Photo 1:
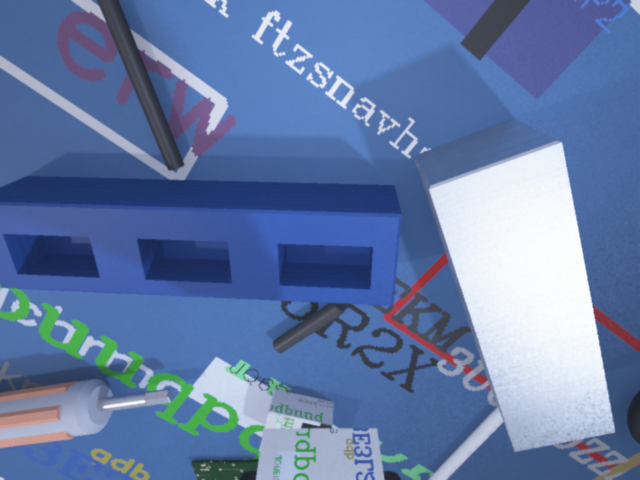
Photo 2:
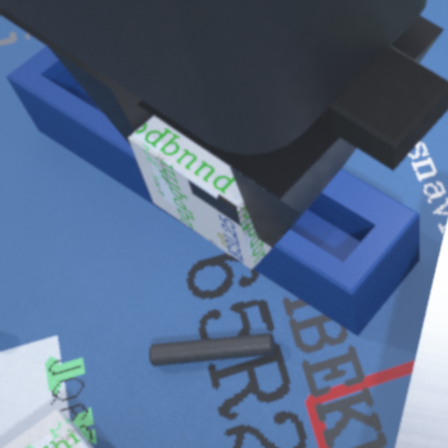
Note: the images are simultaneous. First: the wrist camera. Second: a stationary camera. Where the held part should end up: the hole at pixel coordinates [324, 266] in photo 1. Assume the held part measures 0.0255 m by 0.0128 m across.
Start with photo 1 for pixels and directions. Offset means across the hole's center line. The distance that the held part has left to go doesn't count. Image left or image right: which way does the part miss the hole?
Image right

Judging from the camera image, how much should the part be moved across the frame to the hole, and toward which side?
3.9 mm toward the left

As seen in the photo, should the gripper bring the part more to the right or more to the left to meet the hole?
It should bring it more to the left.

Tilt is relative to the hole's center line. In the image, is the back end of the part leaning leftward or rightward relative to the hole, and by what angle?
Rightward, 5°

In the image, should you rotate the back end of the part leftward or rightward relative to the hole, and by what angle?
Leftward, 5°

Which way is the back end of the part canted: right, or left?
It's canted right.

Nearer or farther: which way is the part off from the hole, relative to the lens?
Farther
